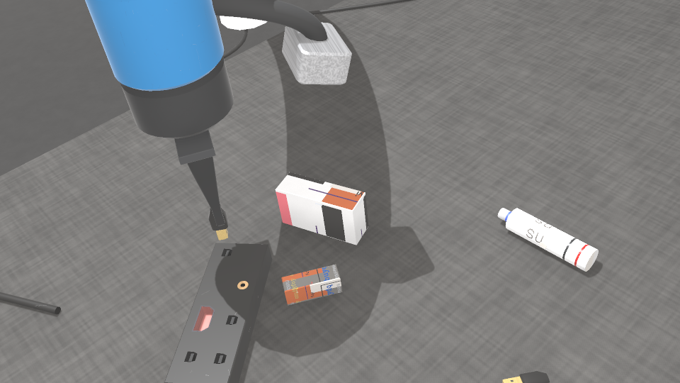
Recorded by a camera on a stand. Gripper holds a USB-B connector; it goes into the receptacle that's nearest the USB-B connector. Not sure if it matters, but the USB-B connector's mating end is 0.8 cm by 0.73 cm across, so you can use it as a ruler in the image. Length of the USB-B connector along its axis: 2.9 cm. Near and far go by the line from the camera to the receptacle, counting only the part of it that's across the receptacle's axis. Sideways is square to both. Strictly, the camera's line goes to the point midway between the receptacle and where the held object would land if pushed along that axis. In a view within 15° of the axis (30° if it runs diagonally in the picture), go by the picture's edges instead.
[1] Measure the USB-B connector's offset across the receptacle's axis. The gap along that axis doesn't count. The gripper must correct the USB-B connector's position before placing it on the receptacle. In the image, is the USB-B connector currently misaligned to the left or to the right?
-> To the right
